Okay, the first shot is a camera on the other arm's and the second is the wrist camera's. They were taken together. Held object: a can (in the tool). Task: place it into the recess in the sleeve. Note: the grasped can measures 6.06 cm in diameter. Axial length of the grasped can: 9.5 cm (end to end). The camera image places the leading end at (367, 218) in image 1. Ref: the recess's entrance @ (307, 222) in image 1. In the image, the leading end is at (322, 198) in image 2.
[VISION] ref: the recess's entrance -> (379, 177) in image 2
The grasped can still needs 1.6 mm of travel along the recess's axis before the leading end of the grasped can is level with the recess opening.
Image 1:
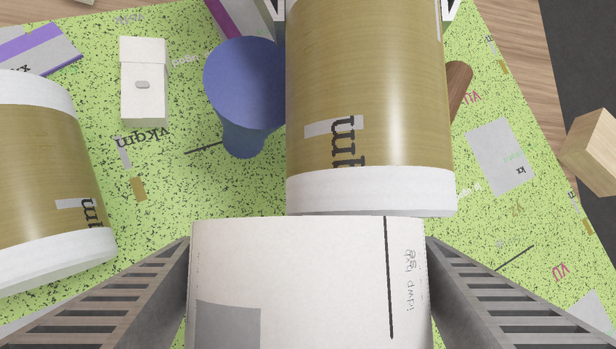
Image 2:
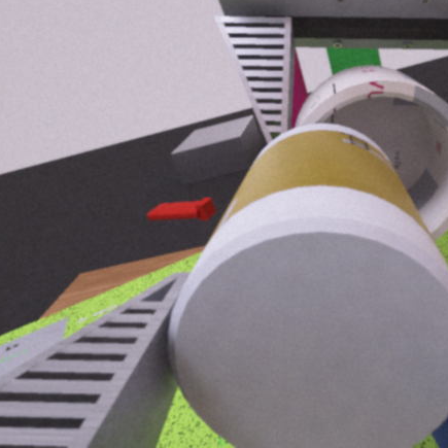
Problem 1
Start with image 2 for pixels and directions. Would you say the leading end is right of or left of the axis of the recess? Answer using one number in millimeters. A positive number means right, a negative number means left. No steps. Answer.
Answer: -23.6

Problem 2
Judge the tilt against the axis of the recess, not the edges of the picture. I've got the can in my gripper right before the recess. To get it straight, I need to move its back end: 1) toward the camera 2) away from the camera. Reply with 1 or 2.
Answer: 2

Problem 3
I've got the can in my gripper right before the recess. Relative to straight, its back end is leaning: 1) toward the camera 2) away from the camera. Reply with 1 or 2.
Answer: 1

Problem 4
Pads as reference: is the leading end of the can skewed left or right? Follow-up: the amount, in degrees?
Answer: 0.1° left

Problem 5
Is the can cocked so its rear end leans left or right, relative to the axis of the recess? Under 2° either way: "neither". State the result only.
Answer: neither

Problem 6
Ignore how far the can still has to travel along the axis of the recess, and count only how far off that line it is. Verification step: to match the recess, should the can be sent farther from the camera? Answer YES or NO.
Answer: NO

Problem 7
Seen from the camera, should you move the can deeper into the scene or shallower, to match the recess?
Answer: Shallower

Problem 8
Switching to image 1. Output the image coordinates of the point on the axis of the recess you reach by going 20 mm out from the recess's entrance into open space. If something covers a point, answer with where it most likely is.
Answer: (306, 165)

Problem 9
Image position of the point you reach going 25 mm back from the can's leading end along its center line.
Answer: (365, 152)

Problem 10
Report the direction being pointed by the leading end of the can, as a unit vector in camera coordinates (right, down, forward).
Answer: [0.01, 0.99, -0.15]

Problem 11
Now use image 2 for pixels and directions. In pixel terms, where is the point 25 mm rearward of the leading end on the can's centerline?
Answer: (321, 223)

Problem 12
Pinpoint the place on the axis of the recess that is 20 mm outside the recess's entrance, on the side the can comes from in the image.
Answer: (386, 196)

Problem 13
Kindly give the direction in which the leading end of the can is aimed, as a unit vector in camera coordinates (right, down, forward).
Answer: [0.02, -0.34, 0.94]

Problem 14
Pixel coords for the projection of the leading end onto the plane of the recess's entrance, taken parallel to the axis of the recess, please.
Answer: (322, 197)

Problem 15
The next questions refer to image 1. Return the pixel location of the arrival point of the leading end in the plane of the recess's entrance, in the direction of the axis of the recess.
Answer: (368, 222)

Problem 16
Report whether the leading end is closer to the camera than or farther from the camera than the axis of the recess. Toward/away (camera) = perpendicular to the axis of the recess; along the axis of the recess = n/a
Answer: Farther

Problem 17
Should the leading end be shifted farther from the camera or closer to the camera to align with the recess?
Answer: Closer
